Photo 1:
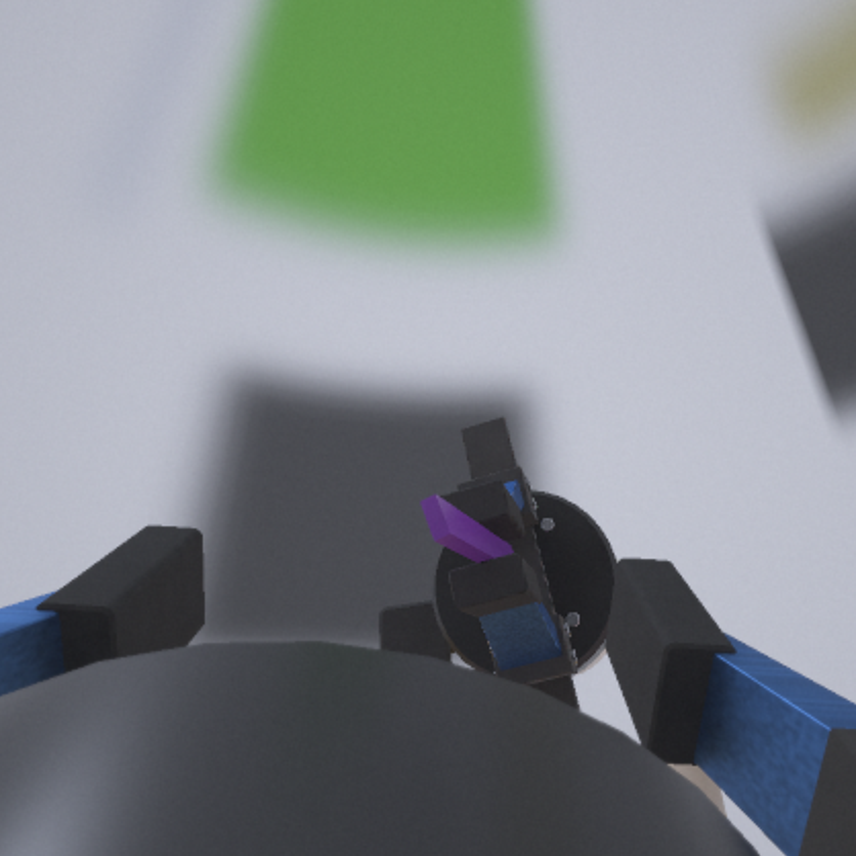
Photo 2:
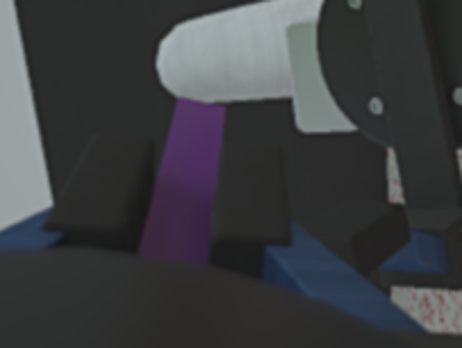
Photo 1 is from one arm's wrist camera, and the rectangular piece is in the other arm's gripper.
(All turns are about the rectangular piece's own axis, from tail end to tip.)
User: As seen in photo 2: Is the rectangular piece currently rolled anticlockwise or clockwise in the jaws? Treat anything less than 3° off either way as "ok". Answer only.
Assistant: clockwise
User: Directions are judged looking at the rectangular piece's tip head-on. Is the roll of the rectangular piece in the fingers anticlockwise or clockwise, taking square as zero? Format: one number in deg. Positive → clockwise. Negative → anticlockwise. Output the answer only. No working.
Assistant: -10
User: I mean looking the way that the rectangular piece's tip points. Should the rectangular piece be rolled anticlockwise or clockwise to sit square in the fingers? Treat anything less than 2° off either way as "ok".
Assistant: anticlockwise
